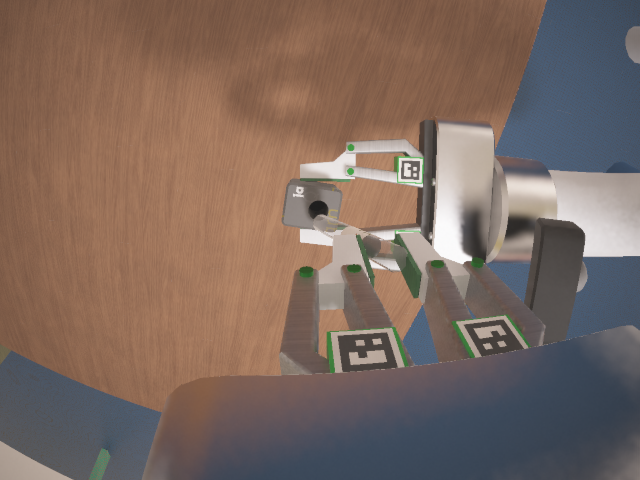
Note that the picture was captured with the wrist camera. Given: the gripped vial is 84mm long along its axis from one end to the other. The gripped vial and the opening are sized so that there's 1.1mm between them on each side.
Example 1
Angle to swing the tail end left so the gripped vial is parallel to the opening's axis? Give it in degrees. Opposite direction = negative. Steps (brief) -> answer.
Tip at (320, 222)
50 mm back along its center line: (357, 240)
If it were straight, that would be at (325, 243)
The difference has a component of 31.8 px right
At about 2.28 px/mm, that's 31.8 / 2.28 = 13.9 mm
Its tail end leans asin(13.9 / 50) = 16° that way, so its tip points left
Final answer: +16
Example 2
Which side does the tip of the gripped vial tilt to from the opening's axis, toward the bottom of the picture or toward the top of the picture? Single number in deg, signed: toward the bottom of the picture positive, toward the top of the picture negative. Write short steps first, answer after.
Tip at (320, 222)
50 mm back along its center line: (357, 240)
If it were straight, that would be at (325, 243)
The difference has a component of 1.9 px toward the top of the picture
At about 2.23 px/mm, that's 1.9 / 2.23 = 0.9 mm
Its tail end leans asin(0.9 / 50) = 1° that way, so its tip points toward the bottom of the picture
Final answer: +1
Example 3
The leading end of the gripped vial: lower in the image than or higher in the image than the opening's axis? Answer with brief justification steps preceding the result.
Tip at (320, 222), opening at (318, 210)
Gap along the axis ≈ 8.3 mm
Pushed straight in, it lands at (319, 220)
Its miss has a component of 9.7 px toward the bottom of the picture
Scale that way ≈ 1.67 px/mm
Offset = 9.7 / 1.67 = 5.8 mm
Final answer: lower
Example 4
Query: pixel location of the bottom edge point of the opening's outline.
(318, 220)
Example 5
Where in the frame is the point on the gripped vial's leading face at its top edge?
(320, 215)
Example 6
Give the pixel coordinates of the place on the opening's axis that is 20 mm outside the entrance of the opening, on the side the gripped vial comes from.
(319, 216)
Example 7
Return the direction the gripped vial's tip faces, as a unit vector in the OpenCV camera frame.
[-0.33, -0.19, 0.92]
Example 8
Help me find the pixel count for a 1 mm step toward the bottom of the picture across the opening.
1.7
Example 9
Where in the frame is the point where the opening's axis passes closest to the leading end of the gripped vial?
(319, 212)
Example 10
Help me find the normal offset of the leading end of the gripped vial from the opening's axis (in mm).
5.9
